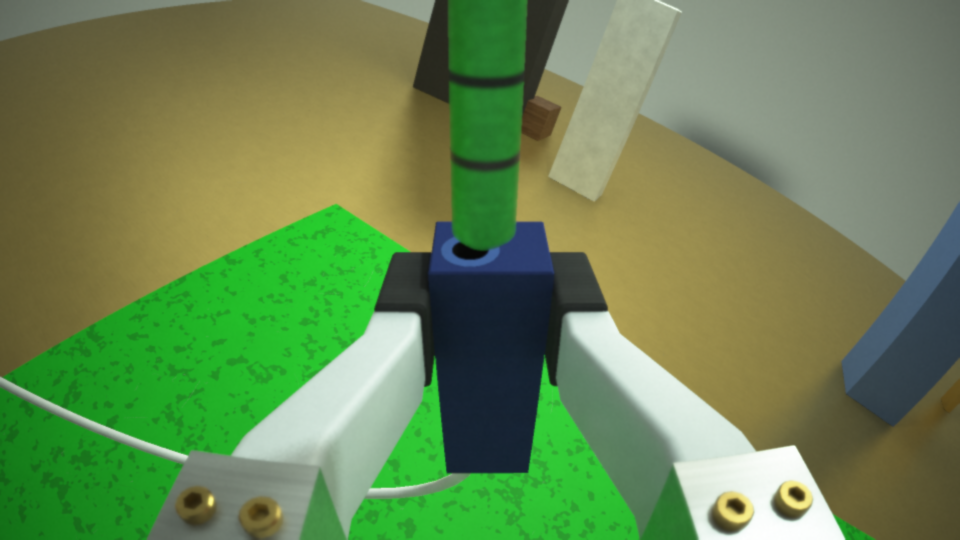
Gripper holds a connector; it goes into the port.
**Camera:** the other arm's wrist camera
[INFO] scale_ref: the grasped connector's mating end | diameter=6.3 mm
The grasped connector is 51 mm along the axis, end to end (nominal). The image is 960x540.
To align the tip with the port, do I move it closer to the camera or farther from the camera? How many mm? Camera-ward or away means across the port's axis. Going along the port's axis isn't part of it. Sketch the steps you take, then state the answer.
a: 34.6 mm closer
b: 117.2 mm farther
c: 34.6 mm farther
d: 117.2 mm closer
Tip at [483, 237], port at [470, 249]
Gap along the axis ≈ 24.6 mm
Pushed straight in, it lands at [482, 393]
Its miss has a component of 141.1 px closer to the camera
Scale that way ≈ 4.08 px/mm
Offset = 141.1 / 4.08 = 34.6 mm
Answer: c
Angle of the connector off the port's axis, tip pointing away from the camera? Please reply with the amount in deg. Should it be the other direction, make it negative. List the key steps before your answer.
If it were straight, the connector would be seen about 58° from end-on
It's seen about 56° from end-on
Its back end leans 58 - 56 = 2° closer to the camera, so its tip points farther from the camera
Answer: 2
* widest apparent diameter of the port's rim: 37 px
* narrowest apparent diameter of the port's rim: 21 px
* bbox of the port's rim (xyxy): [451, 239, 488, 260]
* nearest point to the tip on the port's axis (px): [468, 124]
